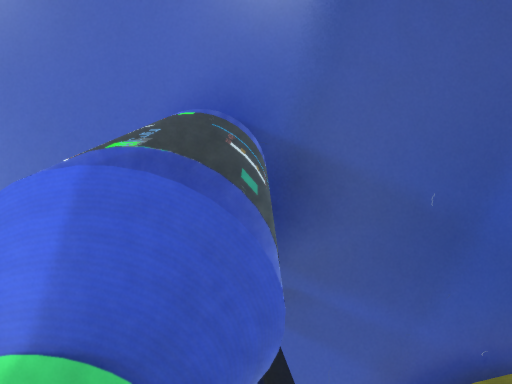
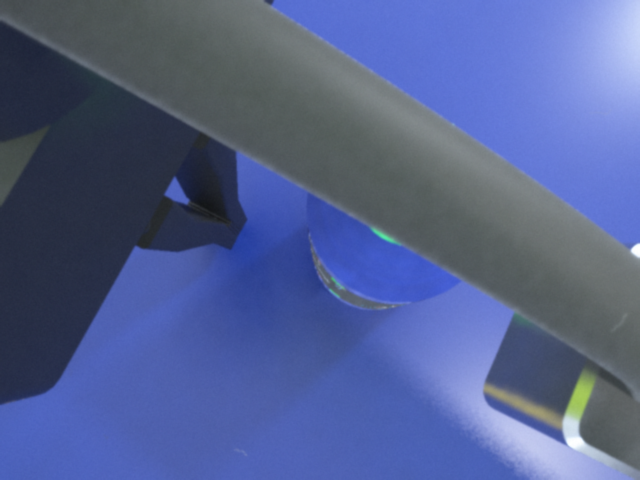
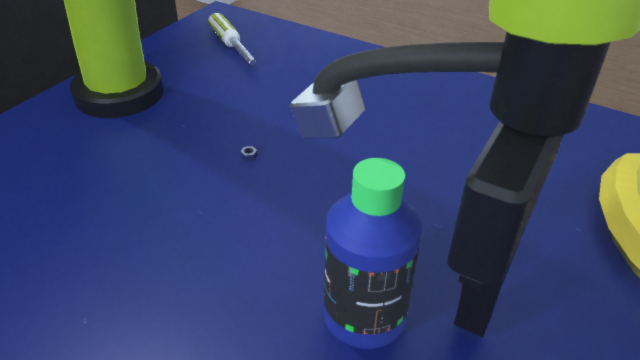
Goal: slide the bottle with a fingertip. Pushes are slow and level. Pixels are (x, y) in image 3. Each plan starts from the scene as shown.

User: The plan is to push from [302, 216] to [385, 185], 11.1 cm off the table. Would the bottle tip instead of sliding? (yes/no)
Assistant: yes

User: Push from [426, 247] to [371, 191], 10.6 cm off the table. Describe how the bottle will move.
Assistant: It starts to tip over.
